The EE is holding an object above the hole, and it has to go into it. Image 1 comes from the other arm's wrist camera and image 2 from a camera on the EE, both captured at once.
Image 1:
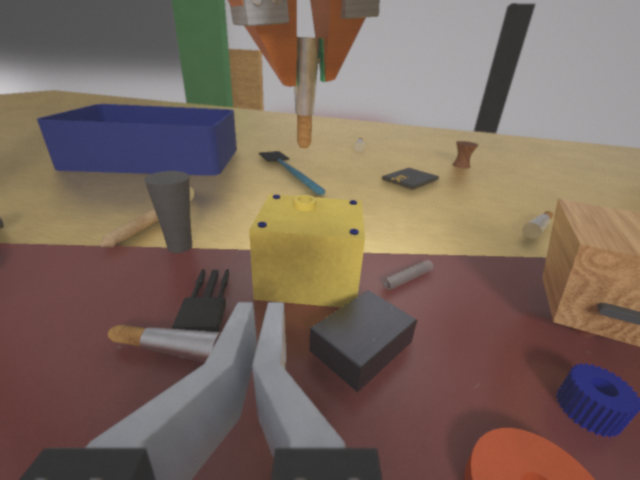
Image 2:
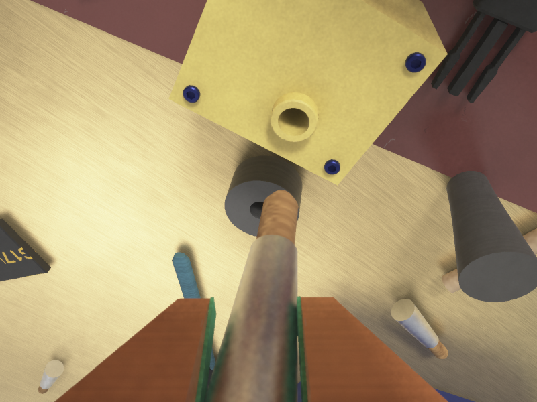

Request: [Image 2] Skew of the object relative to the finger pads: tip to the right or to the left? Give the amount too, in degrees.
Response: Right, 7 degrees
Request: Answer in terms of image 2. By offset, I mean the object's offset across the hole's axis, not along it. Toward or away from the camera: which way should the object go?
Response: Toward the camera
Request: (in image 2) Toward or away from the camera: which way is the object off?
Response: Away from the camera
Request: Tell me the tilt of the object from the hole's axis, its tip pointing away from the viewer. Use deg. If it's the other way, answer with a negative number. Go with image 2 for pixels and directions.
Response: 1
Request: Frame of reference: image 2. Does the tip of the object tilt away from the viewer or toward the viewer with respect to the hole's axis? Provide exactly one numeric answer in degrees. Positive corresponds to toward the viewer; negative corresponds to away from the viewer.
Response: -1
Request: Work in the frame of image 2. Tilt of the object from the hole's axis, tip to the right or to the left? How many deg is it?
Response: Left, 1 degree
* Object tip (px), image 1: (304, 147)
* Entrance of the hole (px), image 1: (305, 199)
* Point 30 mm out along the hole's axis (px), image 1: (306, 147)
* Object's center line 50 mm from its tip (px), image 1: (305, 41)
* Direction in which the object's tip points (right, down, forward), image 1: [-0.04, 0.86, 0.51]
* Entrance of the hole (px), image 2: (293, 122)
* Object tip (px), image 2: (281, 198)
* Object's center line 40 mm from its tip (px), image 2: (259, 351)
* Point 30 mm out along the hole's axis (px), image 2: (281, 187)
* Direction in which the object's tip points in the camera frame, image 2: [0.12, -0.63, 0.77]
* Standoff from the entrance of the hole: 29.5 mm
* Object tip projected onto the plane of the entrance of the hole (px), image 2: (293, 133)
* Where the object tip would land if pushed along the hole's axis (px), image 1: (302, 196)
